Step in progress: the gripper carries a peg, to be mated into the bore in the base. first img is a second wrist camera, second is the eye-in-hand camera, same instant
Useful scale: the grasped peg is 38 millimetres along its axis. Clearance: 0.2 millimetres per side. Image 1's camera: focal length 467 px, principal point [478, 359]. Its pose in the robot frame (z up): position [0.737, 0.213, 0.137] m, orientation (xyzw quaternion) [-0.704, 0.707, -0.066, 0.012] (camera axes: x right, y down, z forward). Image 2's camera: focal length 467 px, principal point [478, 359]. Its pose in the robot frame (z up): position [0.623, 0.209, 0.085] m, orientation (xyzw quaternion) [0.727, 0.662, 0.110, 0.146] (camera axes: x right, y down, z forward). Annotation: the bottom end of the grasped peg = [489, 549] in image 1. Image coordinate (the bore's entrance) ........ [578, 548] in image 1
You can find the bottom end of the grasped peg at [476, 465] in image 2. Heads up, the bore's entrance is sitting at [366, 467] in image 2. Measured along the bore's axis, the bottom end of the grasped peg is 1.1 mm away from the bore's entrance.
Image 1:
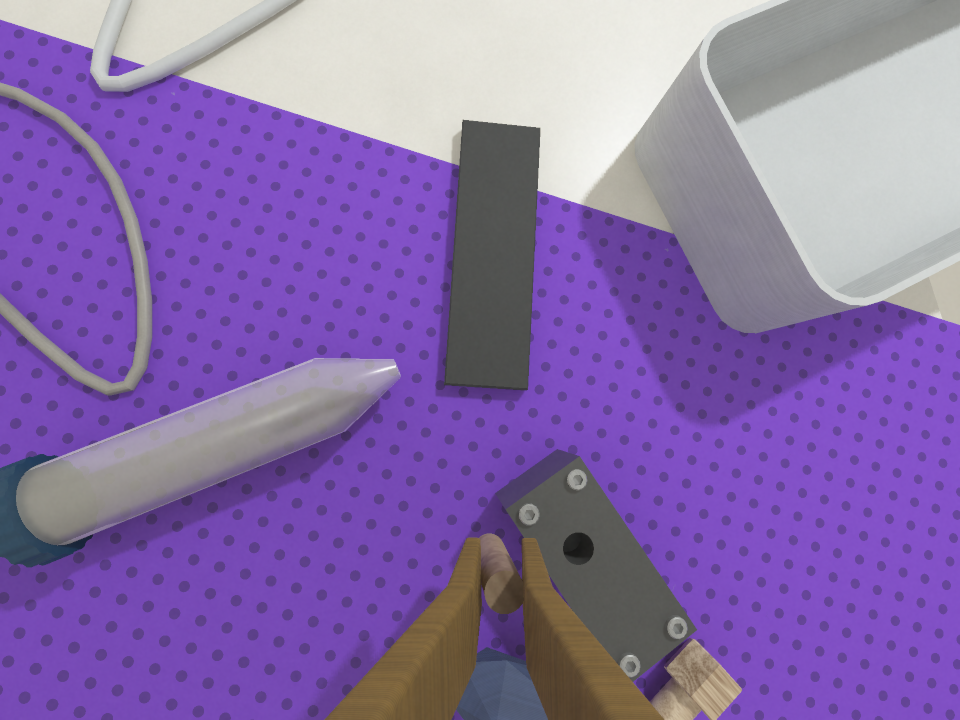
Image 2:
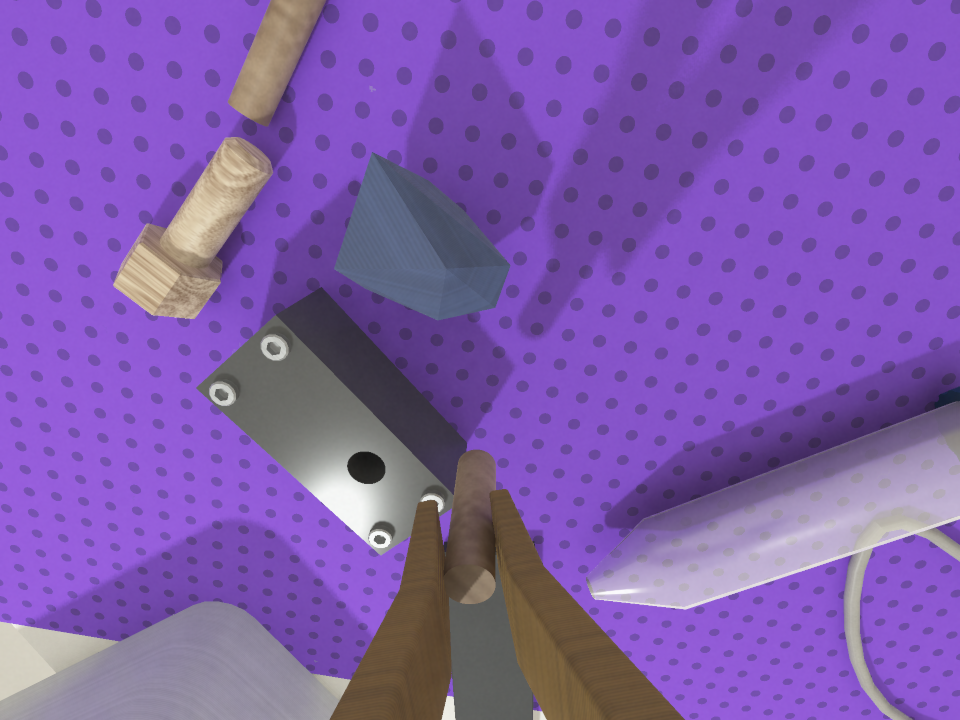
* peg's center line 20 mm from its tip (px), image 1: [496, 568]
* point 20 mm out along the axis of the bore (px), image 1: [598, 568]
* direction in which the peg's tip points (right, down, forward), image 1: [-0.08, 0.13, 0.99]
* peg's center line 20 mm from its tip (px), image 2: [473, 518]
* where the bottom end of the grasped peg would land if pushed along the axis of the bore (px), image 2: [477, 463]
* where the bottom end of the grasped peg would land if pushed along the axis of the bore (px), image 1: [488, 548]
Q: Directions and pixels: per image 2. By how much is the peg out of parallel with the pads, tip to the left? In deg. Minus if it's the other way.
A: -8.2
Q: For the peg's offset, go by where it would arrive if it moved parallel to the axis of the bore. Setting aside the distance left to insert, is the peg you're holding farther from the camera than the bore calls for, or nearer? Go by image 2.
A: Nearer
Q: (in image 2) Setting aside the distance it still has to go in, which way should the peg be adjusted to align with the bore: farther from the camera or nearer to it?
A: Farther
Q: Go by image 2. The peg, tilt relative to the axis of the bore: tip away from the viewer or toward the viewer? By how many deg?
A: 1.1 deg toward
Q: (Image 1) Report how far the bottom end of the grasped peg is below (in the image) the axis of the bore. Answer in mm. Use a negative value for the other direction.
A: -0.6
